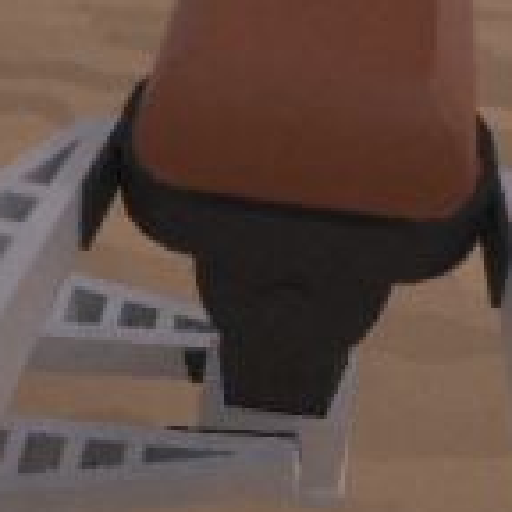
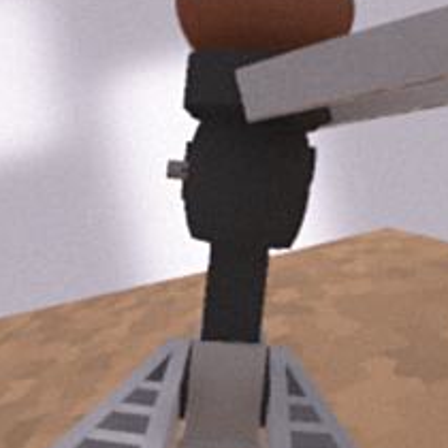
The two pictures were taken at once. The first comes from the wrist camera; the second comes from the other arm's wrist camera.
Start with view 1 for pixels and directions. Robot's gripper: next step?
It's lined up and straight, so slide it straight in.
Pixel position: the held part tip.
[279, 380]
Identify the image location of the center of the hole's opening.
[279, 381]
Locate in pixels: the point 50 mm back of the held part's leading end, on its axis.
[303, 183]
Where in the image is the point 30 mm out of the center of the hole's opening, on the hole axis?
[292, 272]
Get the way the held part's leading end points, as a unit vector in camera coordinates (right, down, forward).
[-0.08, 0.81, 0.59]
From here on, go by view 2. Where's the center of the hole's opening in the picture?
[231, 332]
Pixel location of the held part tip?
[231, 331]
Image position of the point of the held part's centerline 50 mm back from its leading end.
[254, 112]
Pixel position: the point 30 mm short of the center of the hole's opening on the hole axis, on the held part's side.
[244, 201]
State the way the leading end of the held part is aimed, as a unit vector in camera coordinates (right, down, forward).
[-0.10, 0.99, 0.07]
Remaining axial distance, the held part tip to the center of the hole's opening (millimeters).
0.2 mm
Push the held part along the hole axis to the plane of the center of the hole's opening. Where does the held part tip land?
[231, 332]
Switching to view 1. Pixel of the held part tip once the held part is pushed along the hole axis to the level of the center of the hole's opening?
[279, 381]
